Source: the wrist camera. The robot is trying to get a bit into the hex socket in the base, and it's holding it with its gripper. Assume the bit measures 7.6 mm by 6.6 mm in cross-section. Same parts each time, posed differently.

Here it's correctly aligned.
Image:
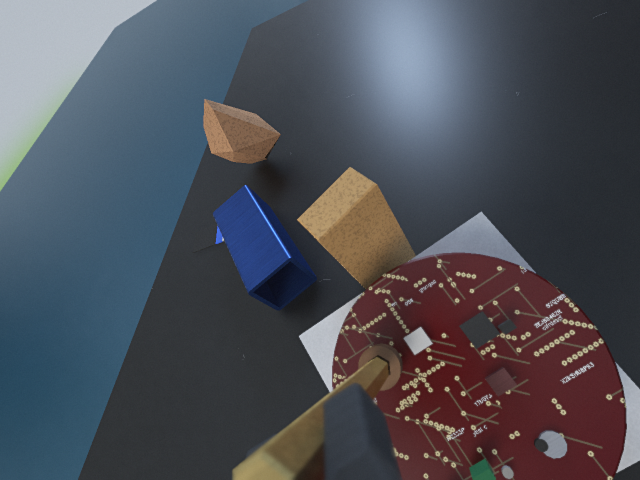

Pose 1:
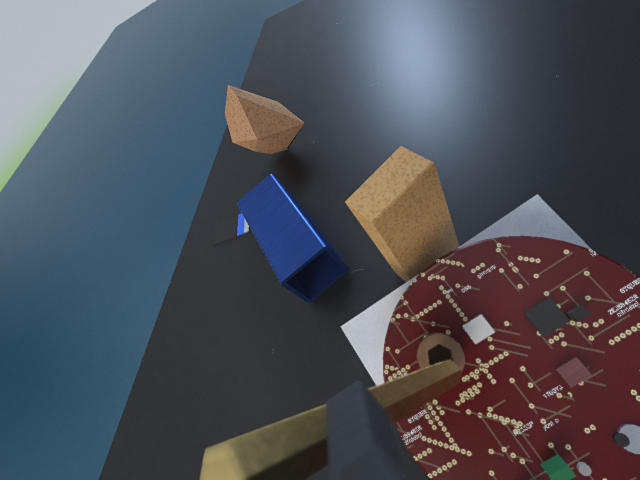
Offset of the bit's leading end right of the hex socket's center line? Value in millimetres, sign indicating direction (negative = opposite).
+2

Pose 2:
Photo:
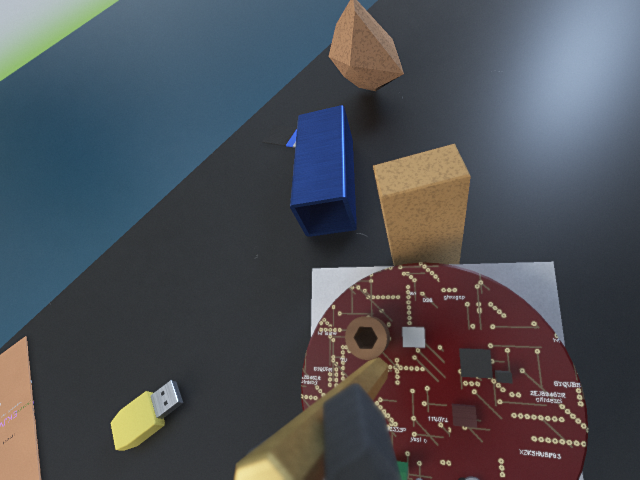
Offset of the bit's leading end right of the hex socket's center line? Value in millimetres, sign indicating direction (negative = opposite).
+4

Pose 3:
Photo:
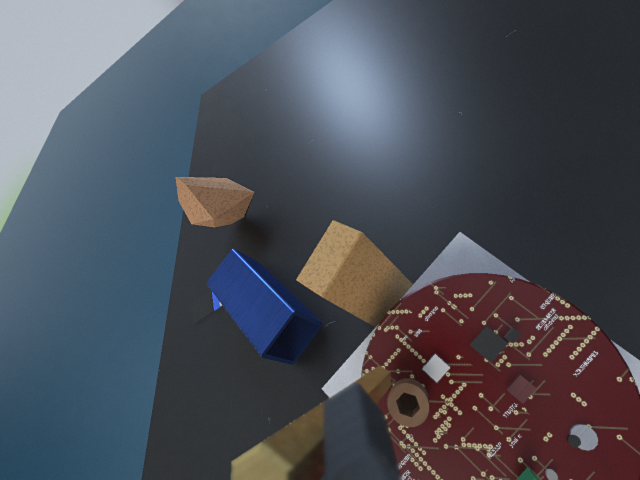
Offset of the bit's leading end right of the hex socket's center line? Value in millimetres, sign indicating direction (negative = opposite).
-7
